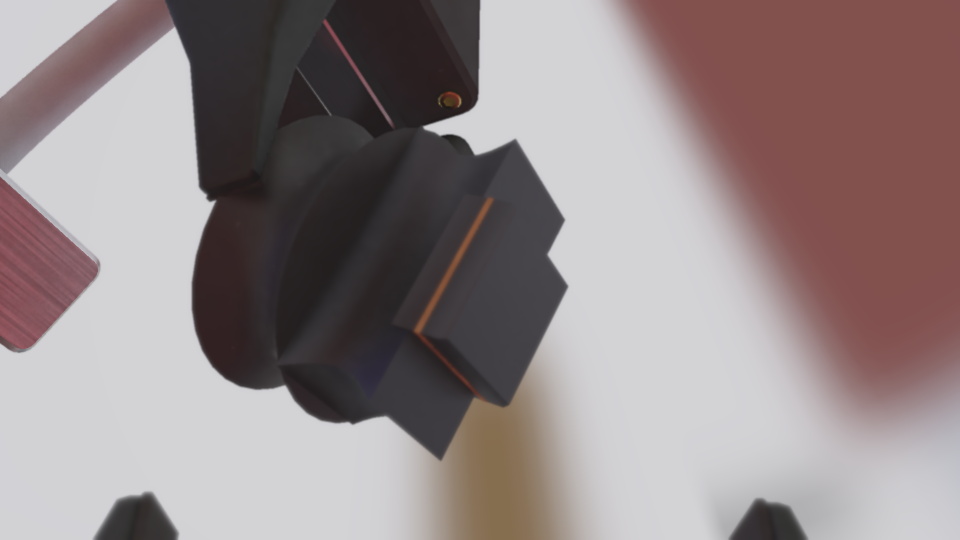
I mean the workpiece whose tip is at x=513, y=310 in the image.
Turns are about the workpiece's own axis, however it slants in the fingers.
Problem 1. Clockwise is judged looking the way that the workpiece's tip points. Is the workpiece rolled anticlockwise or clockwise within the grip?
Clockwise
